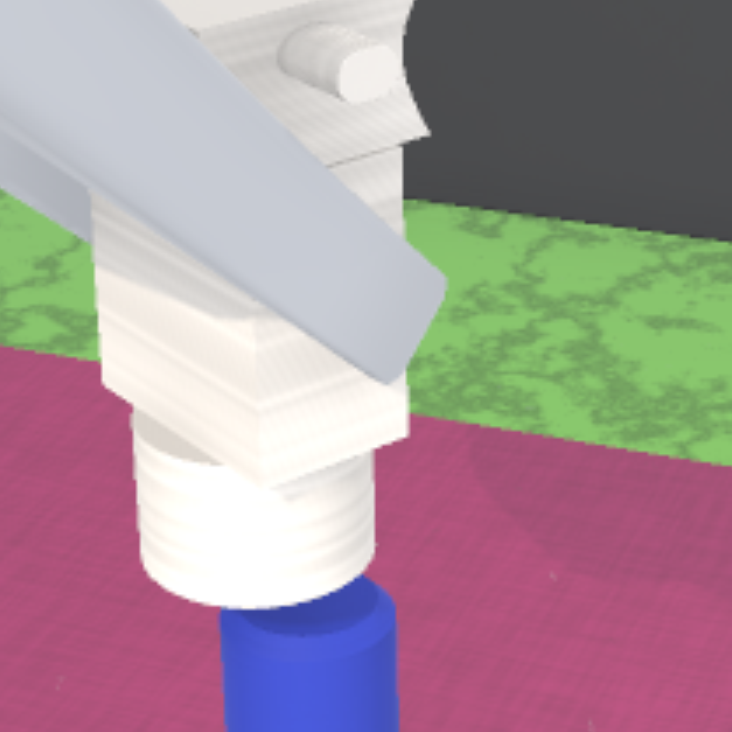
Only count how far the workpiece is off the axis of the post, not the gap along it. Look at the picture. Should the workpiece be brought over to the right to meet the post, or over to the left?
right
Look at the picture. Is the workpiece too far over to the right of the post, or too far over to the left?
left
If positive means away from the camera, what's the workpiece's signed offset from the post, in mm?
-3.9 mm
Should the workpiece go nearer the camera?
No
